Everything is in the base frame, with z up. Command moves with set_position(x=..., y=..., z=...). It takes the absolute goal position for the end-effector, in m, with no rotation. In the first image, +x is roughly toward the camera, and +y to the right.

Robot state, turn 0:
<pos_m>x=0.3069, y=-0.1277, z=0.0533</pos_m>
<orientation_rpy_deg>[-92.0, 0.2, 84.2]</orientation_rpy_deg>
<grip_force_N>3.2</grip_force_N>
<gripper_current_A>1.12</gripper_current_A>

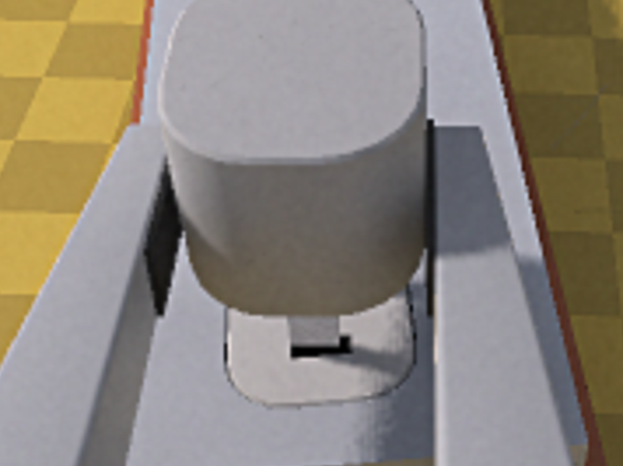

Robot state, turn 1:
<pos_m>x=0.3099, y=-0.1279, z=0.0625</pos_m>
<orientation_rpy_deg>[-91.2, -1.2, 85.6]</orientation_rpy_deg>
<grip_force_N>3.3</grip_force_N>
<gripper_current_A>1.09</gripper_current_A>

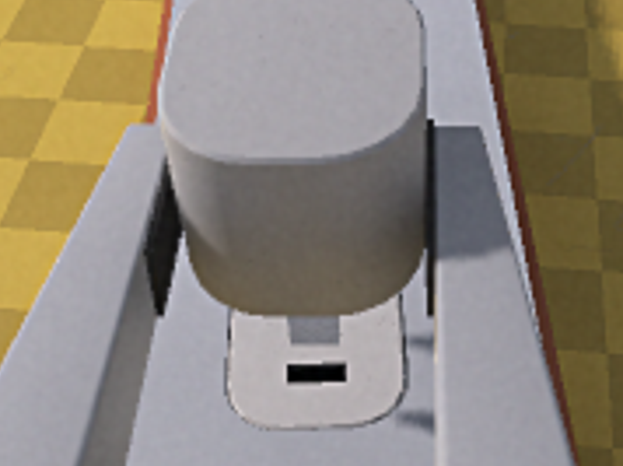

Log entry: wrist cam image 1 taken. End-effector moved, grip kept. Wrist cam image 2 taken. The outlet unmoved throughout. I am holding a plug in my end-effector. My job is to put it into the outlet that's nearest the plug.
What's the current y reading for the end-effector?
-0.1279 m

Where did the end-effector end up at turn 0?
x=0.3069, y=-0.1277, z=0.0533

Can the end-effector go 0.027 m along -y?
set_position(x=0.3099, y=-0.1549, z=0.0625)
